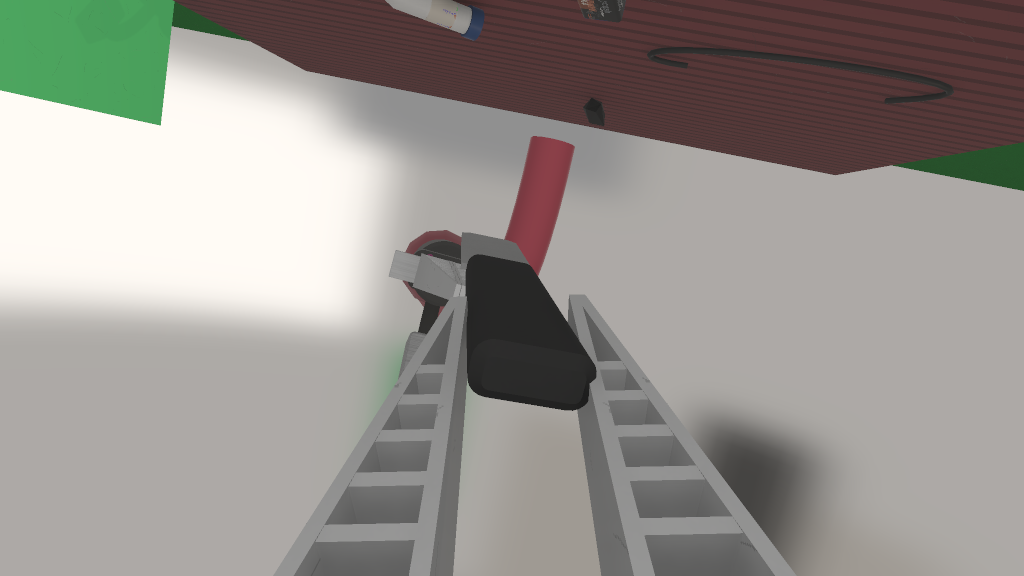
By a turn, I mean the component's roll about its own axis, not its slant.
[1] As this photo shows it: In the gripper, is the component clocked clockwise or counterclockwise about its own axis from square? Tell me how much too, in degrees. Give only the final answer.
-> 13° clockwise
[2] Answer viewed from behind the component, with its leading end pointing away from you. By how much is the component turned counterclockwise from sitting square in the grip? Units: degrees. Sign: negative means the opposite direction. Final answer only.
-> -13
